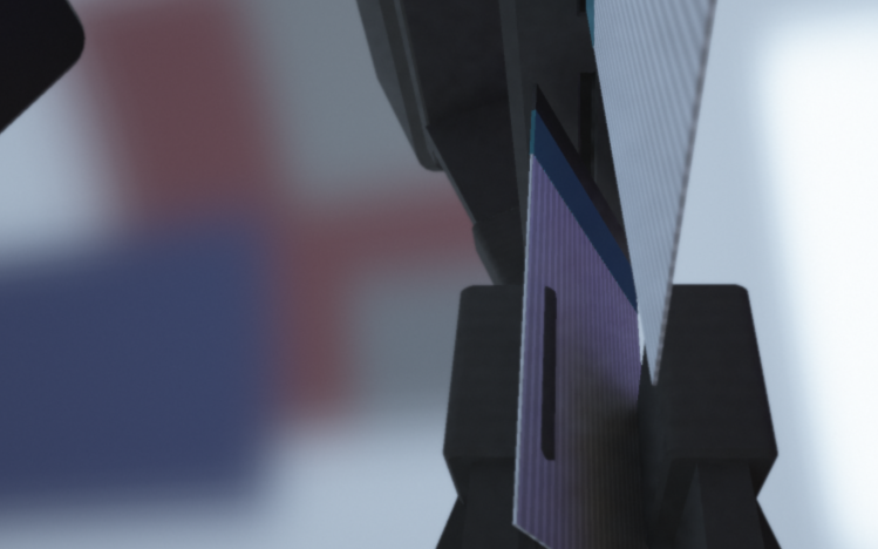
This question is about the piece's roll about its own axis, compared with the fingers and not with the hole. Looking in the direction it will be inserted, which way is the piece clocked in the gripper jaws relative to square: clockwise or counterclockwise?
Counterclockwise
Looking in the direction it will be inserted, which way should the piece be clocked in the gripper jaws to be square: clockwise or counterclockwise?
Clockwise
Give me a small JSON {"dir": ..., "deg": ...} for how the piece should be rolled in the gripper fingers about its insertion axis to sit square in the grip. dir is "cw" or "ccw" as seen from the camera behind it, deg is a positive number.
{"dir": "cw", "deg": 22}
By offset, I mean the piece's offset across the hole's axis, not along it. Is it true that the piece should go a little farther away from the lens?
Yes
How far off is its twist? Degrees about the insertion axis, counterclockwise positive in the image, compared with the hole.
+22
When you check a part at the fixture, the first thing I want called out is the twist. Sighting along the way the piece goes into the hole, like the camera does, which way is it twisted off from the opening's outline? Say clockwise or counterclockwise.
counterclockwise
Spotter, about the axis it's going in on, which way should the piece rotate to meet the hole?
Clockwise
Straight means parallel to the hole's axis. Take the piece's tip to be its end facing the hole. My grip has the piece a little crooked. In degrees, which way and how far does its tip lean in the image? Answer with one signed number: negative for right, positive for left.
-5°
